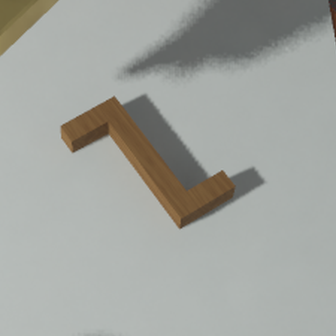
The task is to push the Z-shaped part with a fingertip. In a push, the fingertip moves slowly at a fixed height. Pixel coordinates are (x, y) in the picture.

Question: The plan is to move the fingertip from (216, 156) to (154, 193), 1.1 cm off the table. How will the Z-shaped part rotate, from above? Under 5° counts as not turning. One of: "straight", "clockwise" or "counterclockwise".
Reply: clockwise
